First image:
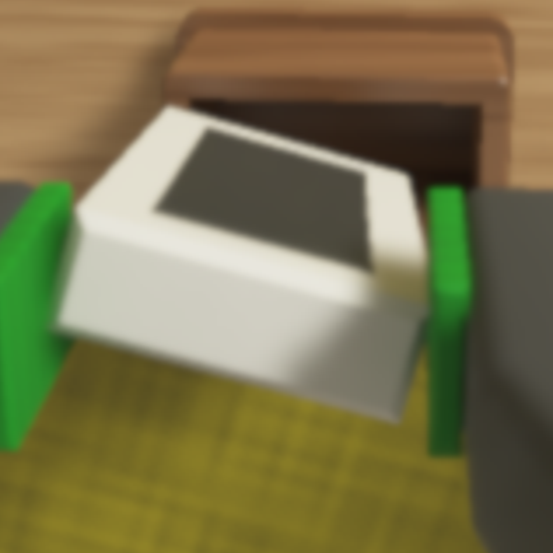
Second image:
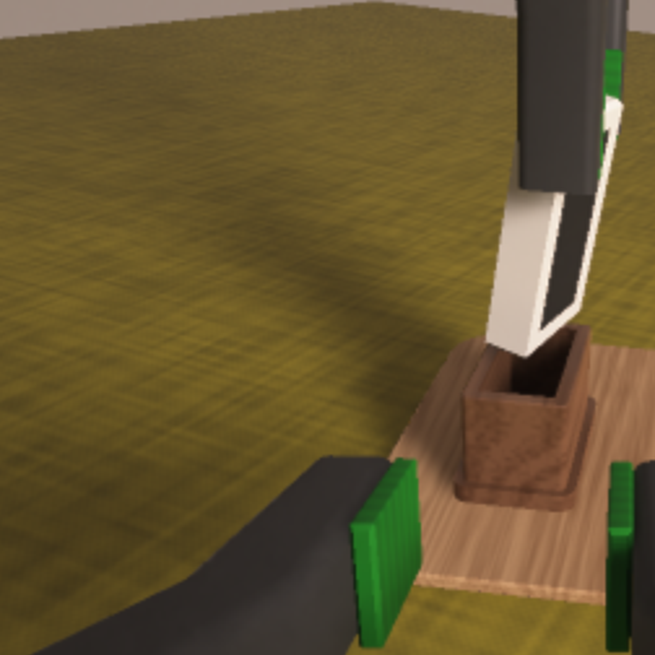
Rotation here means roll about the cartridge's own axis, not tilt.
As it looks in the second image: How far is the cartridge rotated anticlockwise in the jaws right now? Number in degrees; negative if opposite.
-16
